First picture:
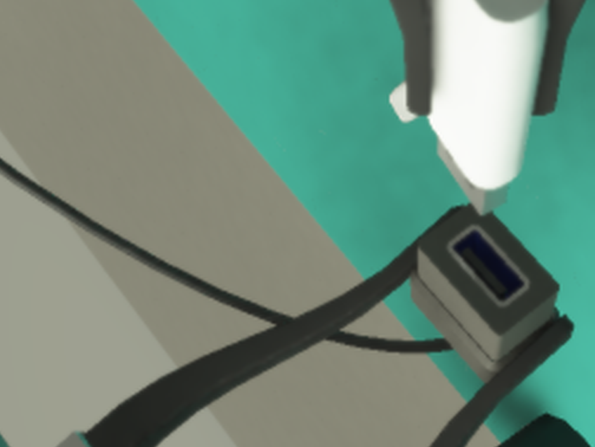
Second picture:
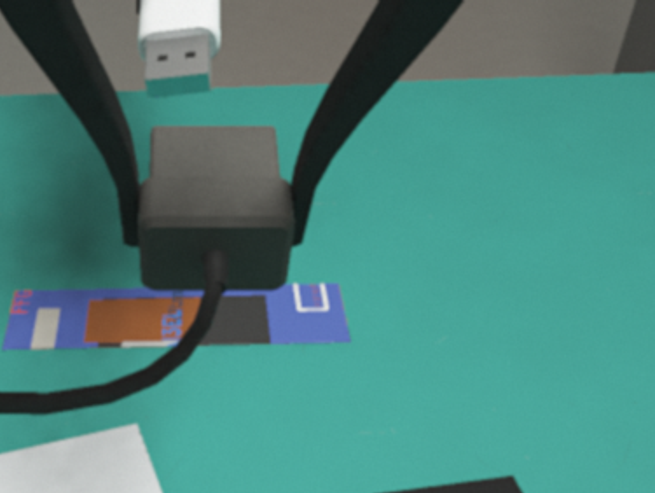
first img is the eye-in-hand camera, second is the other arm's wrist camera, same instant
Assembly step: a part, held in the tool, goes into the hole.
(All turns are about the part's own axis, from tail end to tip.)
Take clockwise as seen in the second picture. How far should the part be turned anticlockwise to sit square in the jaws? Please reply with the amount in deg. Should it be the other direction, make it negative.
32
